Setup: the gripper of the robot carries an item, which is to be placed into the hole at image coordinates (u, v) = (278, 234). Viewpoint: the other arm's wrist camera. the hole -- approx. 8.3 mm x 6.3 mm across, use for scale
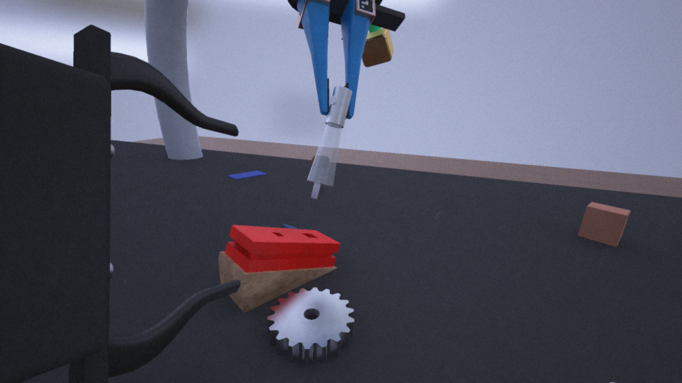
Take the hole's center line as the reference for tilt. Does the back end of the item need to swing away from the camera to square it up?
No
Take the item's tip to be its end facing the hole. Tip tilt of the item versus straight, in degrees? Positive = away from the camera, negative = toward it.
-6°
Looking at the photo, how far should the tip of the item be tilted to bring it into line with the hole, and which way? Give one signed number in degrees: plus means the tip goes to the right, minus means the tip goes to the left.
-2°
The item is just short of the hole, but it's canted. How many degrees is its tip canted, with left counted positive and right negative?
-2°
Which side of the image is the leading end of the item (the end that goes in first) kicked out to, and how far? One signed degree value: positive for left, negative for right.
-2°
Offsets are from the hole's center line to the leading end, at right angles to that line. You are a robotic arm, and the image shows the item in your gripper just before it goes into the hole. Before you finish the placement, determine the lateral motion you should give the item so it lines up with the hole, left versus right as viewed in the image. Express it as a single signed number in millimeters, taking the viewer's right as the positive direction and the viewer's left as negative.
-19.8 mm
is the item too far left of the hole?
no
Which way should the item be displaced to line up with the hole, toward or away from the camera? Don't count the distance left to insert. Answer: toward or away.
toward
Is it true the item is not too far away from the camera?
No
